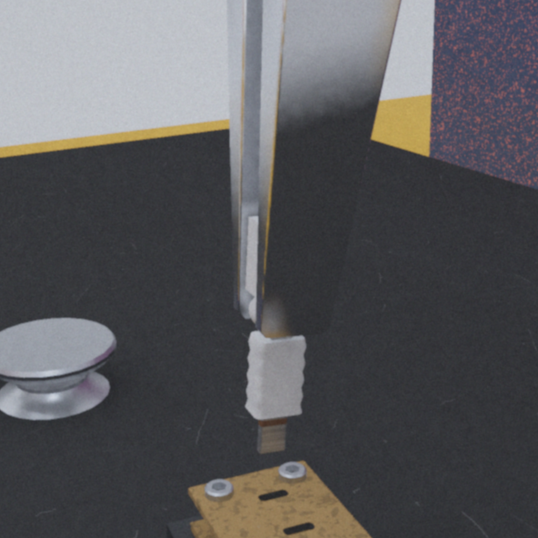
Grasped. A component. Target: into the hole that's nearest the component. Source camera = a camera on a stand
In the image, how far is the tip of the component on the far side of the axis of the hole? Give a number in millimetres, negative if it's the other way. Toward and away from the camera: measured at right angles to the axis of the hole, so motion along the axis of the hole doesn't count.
-4.0
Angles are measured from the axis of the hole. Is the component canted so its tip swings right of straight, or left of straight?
Left
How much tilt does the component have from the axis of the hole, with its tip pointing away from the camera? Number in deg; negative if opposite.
-2
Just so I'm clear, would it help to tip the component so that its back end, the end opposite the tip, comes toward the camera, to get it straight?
Yes
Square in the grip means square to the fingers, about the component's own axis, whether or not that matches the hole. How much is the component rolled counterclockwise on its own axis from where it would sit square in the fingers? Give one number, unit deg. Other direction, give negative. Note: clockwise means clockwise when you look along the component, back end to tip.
0
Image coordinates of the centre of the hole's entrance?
(273, 495)
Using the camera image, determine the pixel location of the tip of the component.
(271, 450)
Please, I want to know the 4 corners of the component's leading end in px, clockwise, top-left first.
(256, 449), (282, 446), (286, 450), (259, 454)
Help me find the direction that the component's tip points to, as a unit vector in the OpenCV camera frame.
[-0.03, 0.96, 0.29]
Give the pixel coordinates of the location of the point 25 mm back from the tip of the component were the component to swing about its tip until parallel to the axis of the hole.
(268, 342)
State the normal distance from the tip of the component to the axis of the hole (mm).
4.1 mm
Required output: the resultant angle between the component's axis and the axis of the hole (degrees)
5 deg
